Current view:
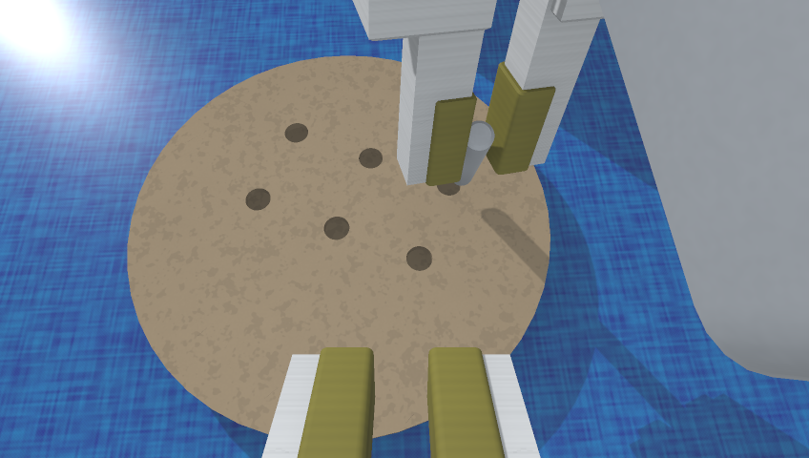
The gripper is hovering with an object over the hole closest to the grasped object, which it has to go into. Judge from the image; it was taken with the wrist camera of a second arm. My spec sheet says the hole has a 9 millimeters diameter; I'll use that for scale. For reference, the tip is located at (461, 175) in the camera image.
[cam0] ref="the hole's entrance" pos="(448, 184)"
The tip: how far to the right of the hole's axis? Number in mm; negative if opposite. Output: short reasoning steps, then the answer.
Tip at (461, 175), hole at (448, 184)
Gap along the axis ≈ 8.0 mm
Pushed straight in, it lands at (458, 186)
Its miss has a component of 10.0 px to the right
Scale that way ≈ 2.73 px/mm
Offset = 10.0 / 2.73 = 3.7 mm
So: 3.7

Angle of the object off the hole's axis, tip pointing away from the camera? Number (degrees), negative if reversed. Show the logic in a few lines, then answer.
If it were straight, the object would be seen about 31° from end-on
It's seen about 13° from end-on
Its back end leans 31 - 13 = 18° nearer to the camera, so its tip points further from the camera
So: 18

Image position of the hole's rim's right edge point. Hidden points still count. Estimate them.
(460, 187)

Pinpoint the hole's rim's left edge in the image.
(436, 182)

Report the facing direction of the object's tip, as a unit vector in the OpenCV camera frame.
[0.04, 0.08, 1.00]

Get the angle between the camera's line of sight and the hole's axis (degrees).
30°

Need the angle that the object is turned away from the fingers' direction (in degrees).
34°
